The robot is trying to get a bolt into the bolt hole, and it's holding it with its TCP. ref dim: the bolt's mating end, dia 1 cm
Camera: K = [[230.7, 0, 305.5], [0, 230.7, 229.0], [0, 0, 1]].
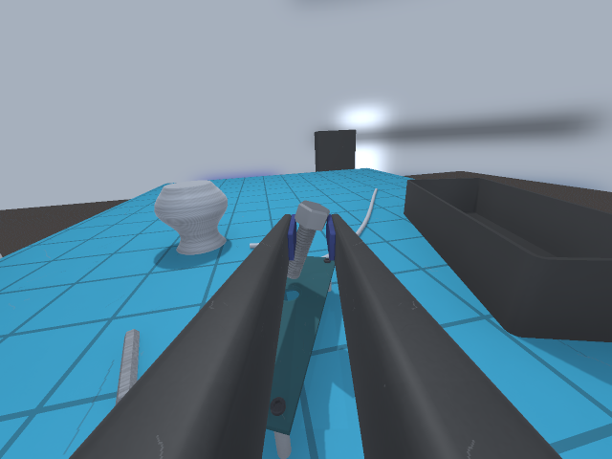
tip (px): [291, 274]
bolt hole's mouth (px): [289, 292]
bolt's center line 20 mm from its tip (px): [301, 245]
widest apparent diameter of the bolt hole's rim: 20 px
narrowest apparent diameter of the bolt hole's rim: 12 px
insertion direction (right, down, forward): [0.05, 0.93, 0.36]
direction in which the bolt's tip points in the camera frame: [-0.31, 0.88, 0.37]
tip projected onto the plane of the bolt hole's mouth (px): [292, 283]
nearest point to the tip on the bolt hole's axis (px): [288, 282]
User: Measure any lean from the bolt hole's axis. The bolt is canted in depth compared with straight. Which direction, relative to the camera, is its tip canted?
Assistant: Away from the camera
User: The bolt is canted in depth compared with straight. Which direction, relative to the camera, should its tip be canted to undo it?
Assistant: Toward the camera
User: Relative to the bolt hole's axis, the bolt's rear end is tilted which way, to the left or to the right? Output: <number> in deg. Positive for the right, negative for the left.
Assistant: 20.5
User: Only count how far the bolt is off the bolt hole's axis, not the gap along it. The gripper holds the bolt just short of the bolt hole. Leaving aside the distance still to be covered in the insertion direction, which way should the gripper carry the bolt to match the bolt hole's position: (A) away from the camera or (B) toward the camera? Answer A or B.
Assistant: B
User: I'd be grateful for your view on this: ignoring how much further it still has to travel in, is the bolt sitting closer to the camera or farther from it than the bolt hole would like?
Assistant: farther
